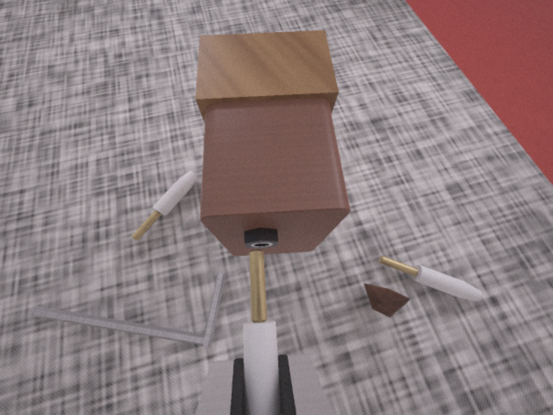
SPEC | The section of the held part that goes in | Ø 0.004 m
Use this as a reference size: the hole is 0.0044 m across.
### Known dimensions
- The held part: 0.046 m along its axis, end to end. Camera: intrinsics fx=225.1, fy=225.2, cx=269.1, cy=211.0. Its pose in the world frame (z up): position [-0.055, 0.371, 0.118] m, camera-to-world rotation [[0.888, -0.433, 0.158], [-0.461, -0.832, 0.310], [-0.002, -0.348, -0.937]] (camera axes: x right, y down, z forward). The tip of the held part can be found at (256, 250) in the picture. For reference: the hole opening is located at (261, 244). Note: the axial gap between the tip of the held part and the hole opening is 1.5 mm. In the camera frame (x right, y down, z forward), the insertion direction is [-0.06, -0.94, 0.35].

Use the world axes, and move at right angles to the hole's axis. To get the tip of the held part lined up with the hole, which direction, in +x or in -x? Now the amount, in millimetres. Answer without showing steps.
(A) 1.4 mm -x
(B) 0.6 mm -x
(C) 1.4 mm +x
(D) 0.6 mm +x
C
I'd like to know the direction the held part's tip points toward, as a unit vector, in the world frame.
[0.41, 0.91, 0.00]
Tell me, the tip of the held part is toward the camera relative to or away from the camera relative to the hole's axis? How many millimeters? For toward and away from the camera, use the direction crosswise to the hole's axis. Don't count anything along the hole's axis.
Toward, 0.6 mm
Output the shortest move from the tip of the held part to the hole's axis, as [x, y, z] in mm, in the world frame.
[1.4, -0.6, -0.6]
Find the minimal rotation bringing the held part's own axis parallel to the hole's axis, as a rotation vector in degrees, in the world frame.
[0, 0, 0]
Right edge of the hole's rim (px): (269, 244)
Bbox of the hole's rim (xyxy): [253, 243, 269, 246]
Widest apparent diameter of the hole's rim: 16 px
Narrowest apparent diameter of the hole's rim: 3 px
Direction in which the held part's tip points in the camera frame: [-0.06, -0.94, 0.35]
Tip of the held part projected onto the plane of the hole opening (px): (256, 244)
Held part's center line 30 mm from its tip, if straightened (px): (261, 379)
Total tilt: 0.0°
